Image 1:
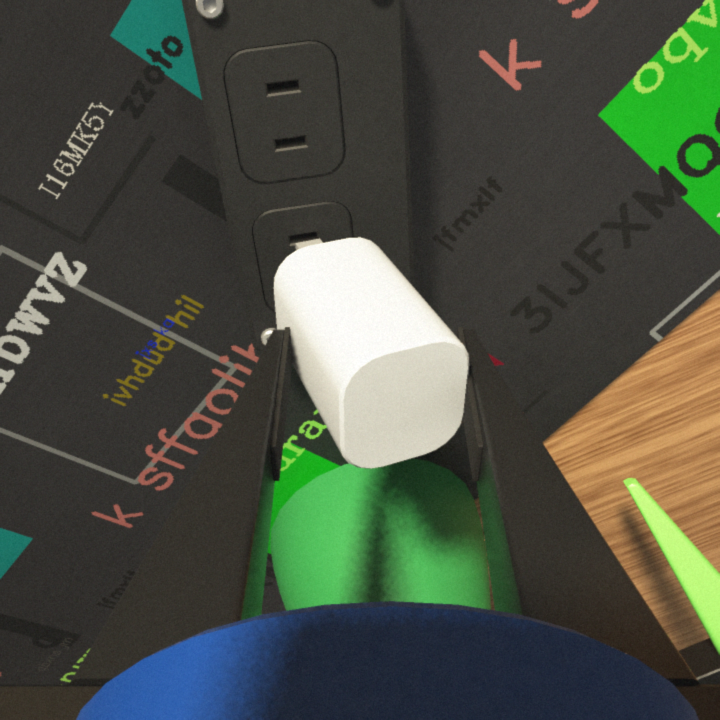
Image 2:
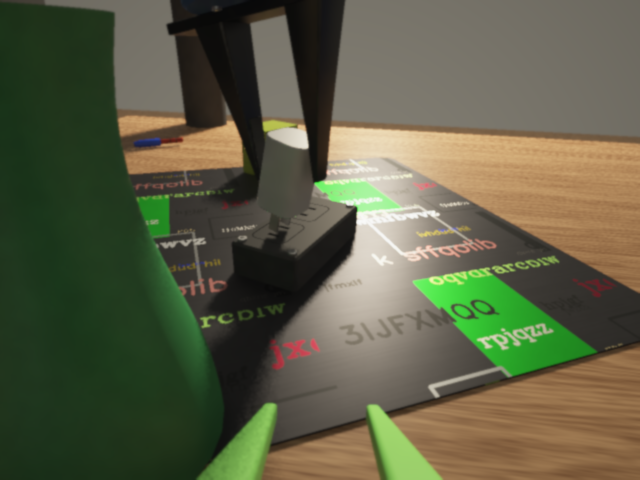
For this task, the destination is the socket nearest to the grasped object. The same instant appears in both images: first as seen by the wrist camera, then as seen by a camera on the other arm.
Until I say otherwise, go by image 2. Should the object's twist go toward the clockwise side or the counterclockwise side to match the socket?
counterclockwise

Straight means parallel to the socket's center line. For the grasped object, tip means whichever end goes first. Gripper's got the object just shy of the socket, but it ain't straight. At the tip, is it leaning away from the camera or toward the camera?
Away

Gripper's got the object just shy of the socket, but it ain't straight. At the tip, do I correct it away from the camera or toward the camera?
Toward

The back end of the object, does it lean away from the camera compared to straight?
No

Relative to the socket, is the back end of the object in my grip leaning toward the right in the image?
Yes

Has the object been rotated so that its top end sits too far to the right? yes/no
yes

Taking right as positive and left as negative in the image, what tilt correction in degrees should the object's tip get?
10°
